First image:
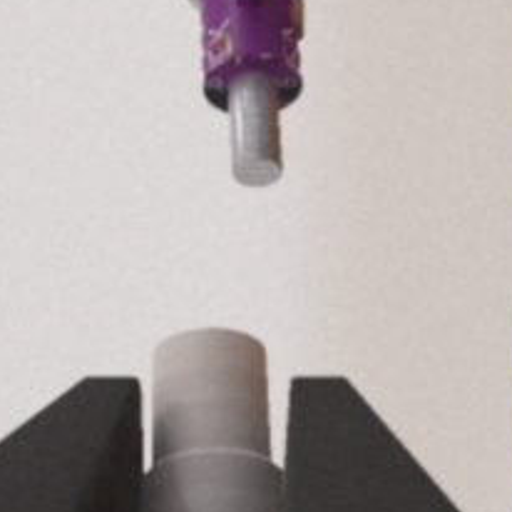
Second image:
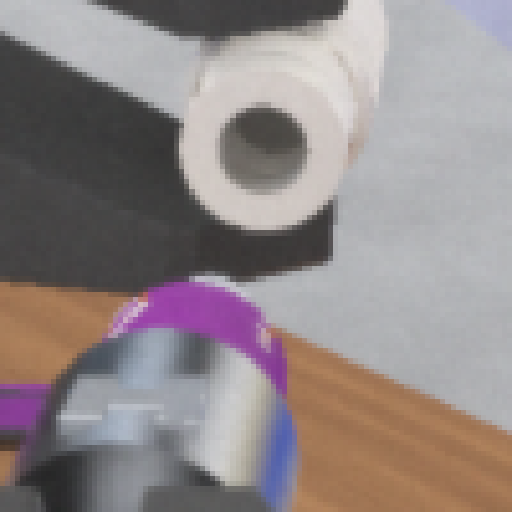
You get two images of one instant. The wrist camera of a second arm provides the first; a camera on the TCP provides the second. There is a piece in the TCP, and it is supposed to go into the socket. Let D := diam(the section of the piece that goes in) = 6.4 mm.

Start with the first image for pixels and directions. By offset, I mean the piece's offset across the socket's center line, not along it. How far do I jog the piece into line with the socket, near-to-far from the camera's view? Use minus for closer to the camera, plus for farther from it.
+2 mm

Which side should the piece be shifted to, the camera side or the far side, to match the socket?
The far side, 2 mm.

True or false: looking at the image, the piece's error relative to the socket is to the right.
True

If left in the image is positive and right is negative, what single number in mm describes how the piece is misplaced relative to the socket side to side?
-7 mm

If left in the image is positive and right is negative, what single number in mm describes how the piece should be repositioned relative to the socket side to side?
+7 mm
